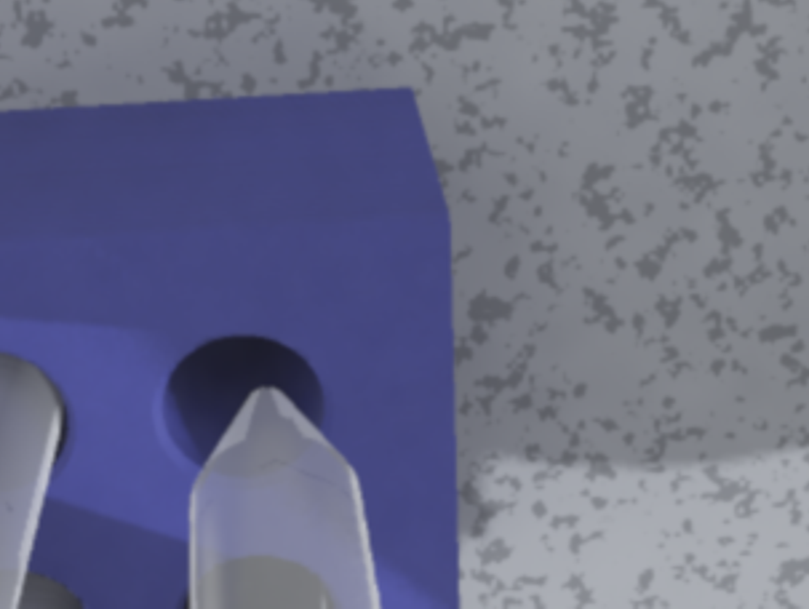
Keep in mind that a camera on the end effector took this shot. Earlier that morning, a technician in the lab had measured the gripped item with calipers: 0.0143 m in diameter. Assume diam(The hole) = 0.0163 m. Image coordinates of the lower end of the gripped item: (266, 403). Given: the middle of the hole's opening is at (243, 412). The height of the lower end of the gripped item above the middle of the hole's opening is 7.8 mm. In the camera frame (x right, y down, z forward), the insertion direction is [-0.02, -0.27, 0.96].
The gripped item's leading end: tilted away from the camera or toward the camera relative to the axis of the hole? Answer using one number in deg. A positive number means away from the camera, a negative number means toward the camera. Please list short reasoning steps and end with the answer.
If it were straight, the gripped item would be seen about 33° from end-on
It's seen about 38° from end-on
Its rear end leans 38 - 33 = 5° away from the camera, so its leading end points toward the camera
Final answer: -5
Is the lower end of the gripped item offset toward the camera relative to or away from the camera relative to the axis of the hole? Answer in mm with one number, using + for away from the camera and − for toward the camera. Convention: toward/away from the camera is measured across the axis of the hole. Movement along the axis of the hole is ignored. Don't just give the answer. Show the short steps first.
Leading end at (266, 403), hole at (243, 412)
Gap along the axis ≈ 7.8 mm
Pushed straight in, it lands at (266, 358)
Its miss has a component of 53.9 px toward the camera
Scale that way ≈ 8.91 px/mm
Offset = 53.9 / 8.91 = 6.0 mm
Final answer: -6.0
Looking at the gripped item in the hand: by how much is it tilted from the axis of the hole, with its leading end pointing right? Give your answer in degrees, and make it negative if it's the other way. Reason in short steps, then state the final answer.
Leading end at (266, 403)
20 mm back along its center line: (281, 567)
If it were straight, that would be at (266, 549)
The difference has a component of 14.6 px right
At about 12.64 px/mm, that's 14.6 / 12.64 = 1.2 mm
Its rear end leans asin(1.2 / 20) = 3° that way, so its leading end points left
Final answer: -3
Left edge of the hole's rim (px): (161, 412)
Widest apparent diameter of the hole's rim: 163 px
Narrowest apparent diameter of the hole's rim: 142 px
